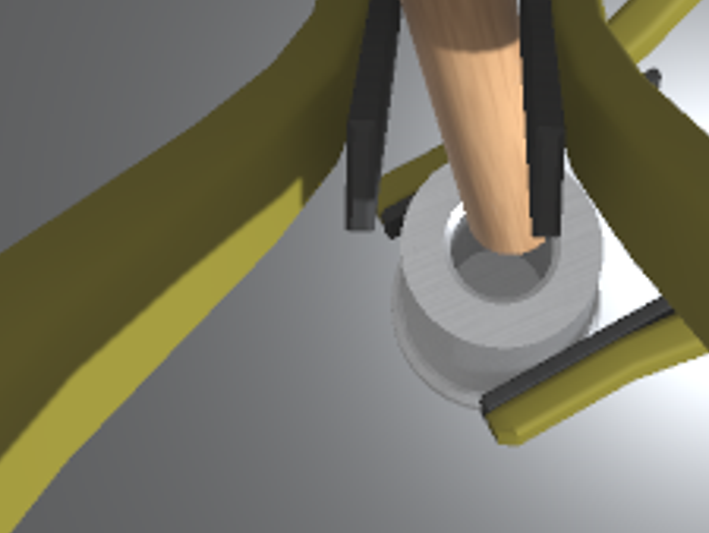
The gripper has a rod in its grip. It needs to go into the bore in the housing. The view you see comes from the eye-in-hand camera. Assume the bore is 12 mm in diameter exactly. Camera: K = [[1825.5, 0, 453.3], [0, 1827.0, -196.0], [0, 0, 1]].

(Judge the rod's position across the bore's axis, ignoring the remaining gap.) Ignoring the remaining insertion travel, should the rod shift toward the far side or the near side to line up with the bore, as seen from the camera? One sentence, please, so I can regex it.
It should shift toward the far side.

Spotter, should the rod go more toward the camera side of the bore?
No

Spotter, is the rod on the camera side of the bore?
Yes

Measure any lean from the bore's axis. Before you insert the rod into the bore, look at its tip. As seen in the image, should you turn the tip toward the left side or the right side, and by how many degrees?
The left side, 8 degrees

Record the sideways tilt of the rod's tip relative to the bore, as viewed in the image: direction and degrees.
Right, 8°

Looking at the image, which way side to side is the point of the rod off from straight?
Right

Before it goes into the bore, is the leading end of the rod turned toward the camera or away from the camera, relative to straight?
toward

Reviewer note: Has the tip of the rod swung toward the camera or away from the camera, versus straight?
The tip has swung 3° toward the camera.

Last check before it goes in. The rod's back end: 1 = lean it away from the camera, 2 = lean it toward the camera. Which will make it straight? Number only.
2
